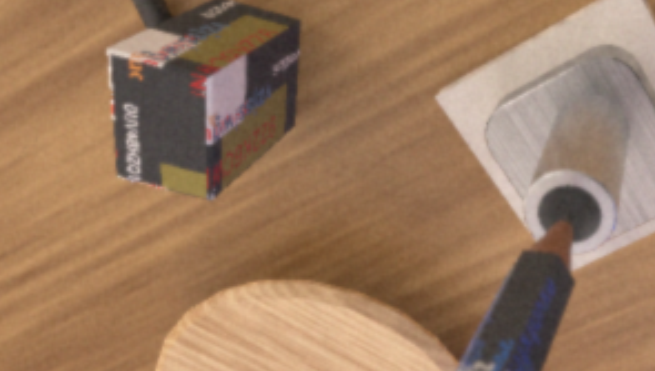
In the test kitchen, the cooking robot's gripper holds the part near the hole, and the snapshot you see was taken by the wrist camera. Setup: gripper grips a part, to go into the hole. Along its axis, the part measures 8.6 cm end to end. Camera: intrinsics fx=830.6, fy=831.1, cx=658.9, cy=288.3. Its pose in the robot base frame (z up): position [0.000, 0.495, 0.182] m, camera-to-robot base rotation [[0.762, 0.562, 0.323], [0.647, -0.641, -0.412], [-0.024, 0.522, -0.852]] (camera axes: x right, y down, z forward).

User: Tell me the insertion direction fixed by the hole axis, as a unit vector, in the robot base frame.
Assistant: [0.00, 0.00, -1.00]

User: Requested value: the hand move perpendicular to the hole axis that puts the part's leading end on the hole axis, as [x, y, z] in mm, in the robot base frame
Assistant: [0.0, 0.0, 0.0]

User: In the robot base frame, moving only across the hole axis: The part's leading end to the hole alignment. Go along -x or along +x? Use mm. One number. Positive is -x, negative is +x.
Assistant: 0.0

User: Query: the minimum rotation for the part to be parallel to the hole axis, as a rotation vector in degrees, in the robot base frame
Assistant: [-3, 4, 0]

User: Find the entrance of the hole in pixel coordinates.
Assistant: [569, 214]

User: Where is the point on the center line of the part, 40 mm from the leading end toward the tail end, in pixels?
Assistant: [507, 352]

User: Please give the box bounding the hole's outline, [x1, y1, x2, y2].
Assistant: [537, 185, 602, 243]

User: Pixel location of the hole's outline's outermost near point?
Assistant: [577, 186]

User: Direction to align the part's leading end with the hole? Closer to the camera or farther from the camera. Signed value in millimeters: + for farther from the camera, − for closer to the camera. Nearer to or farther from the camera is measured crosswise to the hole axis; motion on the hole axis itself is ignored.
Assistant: -0.1

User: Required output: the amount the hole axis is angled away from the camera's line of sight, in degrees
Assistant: 27°

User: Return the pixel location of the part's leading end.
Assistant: [569, 215]

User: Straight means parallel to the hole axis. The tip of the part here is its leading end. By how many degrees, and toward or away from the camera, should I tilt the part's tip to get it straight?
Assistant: 2 degrees, away from the camera.

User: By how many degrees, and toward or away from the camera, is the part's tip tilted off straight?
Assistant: 2 degrees, toward the camera.

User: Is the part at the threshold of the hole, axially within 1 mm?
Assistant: Yes

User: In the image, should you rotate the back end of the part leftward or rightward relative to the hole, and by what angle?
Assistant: Rightward, 5°

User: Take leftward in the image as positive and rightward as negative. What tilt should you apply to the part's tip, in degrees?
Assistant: 5°
